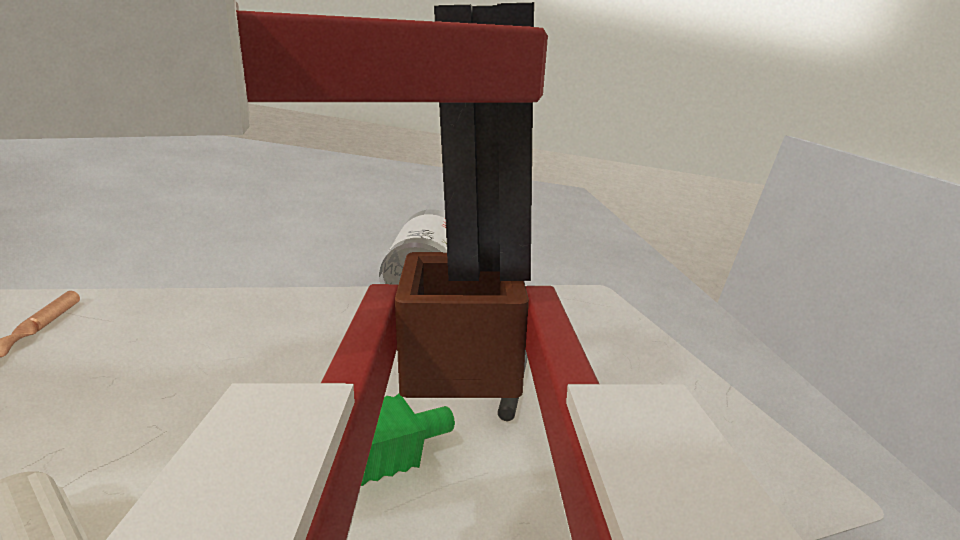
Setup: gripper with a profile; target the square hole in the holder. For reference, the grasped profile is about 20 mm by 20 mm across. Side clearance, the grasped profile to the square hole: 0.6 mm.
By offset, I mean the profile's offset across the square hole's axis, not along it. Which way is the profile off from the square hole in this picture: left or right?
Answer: right
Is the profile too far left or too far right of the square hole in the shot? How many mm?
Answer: Right, 7.3 mm
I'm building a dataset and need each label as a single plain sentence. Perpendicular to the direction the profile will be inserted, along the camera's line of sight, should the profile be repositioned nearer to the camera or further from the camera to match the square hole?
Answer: It should be repositioned nearer to the camera.
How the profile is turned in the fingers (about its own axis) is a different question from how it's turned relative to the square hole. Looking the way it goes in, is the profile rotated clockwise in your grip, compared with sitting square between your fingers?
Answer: Yes
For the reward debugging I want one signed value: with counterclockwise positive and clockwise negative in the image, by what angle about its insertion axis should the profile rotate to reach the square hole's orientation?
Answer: 5°
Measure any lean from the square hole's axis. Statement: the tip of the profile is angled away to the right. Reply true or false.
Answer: true
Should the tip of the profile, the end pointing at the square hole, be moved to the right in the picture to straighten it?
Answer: No
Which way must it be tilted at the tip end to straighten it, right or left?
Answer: left
